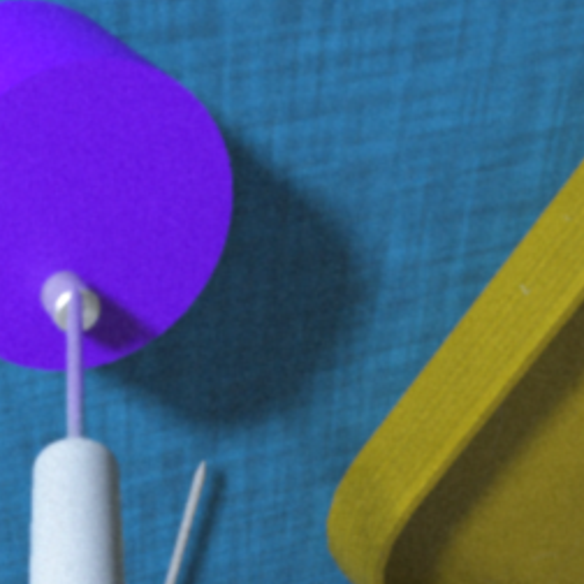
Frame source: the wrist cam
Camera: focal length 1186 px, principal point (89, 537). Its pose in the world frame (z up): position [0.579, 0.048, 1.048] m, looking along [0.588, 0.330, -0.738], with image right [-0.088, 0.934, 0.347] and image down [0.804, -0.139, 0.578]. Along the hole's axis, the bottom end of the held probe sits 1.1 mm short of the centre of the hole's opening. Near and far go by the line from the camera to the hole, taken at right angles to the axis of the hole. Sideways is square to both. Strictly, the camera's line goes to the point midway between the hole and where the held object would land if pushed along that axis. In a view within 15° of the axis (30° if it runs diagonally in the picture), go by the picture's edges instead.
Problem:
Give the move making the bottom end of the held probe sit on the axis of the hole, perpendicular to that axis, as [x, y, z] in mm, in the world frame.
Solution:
[4.5, 1.3, 0.0]
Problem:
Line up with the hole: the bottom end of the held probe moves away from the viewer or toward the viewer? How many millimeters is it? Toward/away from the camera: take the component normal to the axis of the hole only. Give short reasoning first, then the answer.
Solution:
Tip at (75, 287), hole at (78, 312)
Gap along the axis ≈ 1.1 mm
Pushed straight in, it lands at (72, 284)
Its miss has a component of 25.9 px toward the viewer
Scale that way ≈ 5.99 px/mm
Offset = 25.9 / 5.99 = 4.3 mm
Answer: 4.3 mm away
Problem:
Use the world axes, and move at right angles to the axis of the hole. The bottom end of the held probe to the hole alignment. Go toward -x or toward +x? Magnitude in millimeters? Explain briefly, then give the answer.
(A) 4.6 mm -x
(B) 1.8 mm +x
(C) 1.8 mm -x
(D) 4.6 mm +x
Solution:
Move to the right ≈ -1.9 mm, along [-0.63, 0.78, 0.00]
Move away from the viewer ≈ 4.3 mm, along [0.78, 0.63, 0.00]
x: -1.9 × -0.63 + 4.3 × 0.78 = 4.6 mm
Answer: D
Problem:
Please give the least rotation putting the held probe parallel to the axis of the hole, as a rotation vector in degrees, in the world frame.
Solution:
[-19, -6, 0]
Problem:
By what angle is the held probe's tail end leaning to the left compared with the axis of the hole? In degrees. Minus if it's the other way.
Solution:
19
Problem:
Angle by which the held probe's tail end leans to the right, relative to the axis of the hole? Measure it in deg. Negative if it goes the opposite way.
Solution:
-19
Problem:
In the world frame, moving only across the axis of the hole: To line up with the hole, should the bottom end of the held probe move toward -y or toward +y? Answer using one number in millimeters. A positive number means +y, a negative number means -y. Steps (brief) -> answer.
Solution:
Move to the right ≈ -1.9 mm, along [-0.63, 0.78, 0.00]
Move away from the viewer ≈ 4.3 mm, along [0.78, 0.63, 0.00]
y: -1.9 × 0.78 + 4.3 × 0.63 = 1.2 mm
Answer: 1.2
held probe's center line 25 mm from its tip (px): (76, 391)
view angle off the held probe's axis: 31°
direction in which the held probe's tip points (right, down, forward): [-0.01, -0.68, 0.74]
